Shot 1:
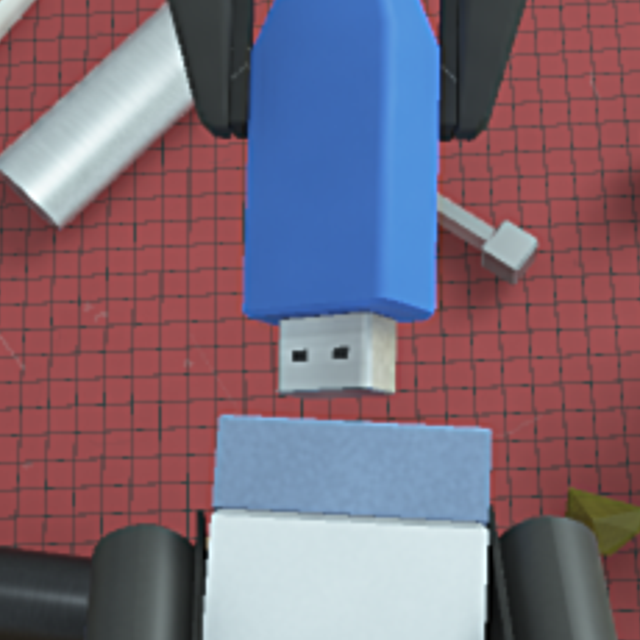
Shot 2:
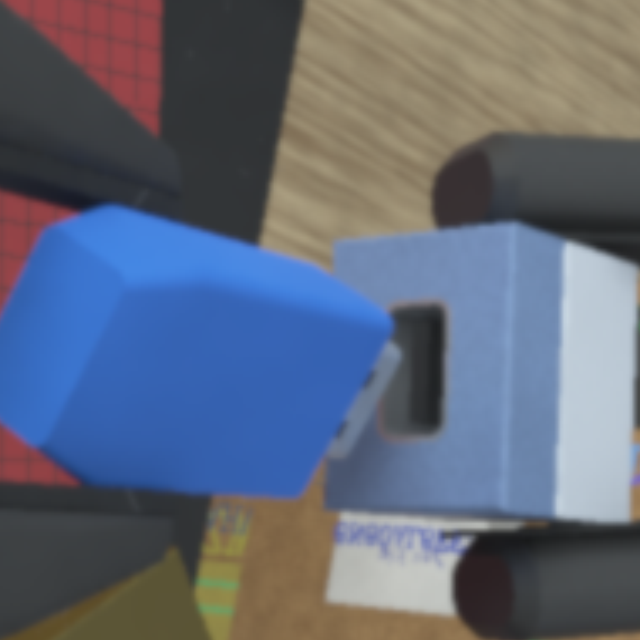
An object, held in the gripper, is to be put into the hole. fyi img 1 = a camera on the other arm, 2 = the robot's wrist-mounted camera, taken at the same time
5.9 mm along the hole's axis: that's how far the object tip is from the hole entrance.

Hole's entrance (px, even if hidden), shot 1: [355, 444]
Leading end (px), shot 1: [335, 394]
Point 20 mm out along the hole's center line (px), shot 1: [365, 258]
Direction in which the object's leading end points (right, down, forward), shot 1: [-0.03, 1.00, -0.07]
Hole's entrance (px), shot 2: [414, 370]
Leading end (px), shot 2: [349, 390]
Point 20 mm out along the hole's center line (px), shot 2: [273, 341]
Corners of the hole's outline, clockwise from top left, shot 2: [386, 307], [447, 302], [442, 435], [381, 437]
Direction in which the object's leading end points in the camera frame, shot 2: [0.43, 0.02, 0.90]
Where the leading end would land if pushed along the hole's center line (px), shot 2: [388, 397]
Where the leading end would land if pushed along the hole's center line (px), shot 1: [332, 449]

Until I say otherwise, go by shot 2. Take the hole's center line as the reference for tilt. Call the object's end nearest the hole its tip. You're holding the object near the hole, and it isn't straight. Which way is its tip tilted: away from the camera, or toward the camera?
away

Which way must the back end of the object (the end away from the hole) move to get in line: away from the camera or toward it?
Away from the camera

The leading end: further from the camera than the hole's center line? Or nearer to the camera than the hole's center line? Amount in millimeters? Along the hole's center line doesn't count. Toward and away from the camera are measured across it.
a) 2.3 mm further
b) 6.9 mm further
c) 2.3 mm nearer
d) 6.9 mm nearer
a

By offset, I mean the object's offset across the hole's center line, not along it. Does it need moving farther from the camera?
No.

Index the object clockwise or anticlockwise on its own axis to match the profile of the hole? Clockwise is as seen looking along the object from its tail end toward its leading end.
Anticlockwise

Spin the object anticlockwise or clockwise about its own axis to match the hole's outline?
Anticlockwise

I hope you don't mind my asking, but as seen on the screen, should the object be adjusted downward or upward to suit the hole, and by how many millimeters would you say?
Upward, 2.9 mm

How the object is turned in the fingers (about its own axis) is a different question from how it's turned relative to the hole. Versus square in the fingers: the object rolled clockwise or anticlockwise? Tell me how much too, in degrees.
Clockwise, 32°
